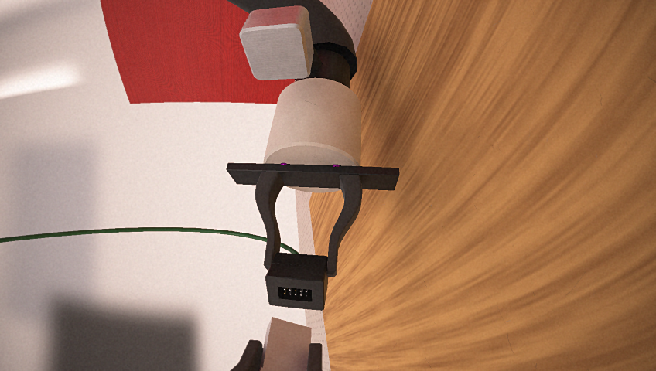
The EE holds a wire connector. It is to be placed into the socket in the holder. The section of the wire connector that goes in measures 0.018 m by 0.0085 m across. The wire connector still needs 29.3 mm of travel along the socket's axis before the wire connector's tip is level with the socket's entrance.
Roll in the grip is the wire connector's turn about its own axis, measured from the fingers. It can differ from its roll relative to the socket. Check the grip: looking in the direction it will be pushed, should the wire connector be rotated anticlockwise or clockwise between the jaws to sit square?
It should be rotated anticlockwise between the jaws.
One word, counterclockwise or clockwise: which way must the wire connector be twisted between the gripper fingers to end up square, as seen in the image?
counterclockwise
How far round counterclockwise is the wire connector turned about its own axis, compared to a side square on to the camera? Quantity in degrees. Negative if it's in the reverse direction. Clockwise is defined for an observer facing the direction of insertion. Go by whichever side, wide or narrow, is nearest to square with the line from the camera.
-13
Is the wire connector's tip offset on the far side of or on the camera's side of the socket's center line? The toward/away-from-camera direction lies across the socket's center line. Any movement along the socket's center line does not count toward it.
camera's side
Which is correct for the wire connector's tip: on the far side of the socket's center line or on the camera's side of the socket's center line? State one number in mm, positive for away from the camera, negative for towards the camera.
-6.5
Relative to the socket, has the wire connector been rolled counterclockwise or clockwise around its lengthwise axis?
clockwise
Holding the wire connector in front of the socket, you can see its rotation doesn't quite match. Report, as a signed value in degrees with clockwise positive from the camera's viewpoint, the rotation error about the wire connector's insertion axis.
+22 degrees
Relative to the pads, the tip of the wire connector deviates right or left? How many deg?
0°
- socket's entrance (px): (294, 294)
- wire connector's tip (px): (289, 327)
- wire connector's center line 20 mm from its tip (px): (284, 364)
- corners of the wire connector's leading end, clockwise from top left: (272, 316), (311, 327), (305, 337), (267, 326)
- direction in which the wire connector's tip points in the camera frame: [-0.01, -0.39, 0.92]
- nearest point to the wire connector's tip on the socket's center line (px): (282, 334)
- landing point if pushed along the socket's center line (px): (300, 286)
